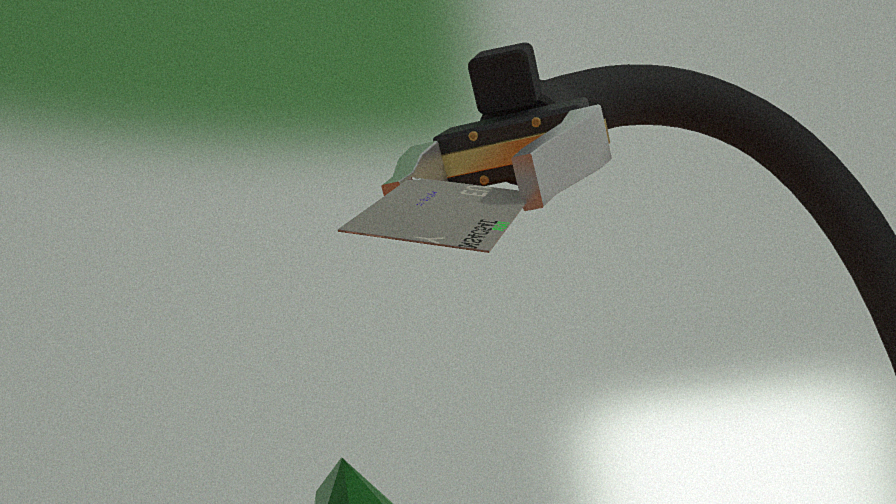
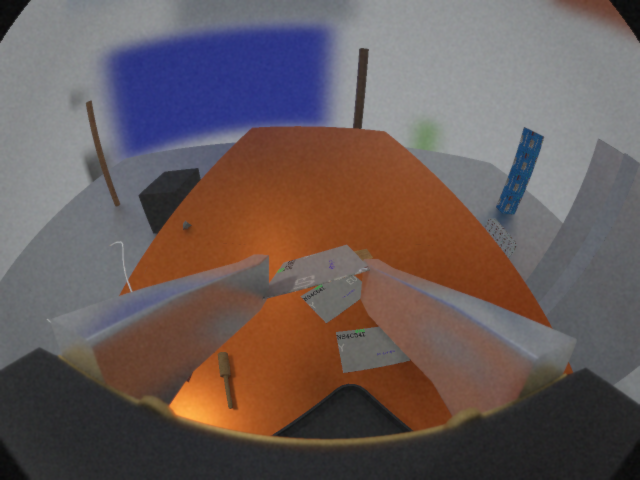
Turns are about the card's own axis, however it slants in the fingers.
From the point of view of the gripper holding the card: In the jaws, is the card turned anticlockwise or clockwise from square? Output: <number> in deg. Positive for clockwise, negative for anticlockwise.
-18
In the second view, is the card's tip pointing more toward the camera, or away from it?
away
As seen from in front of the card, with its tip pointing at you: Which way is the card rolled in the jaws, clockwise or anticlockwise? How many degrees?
18° clockwise
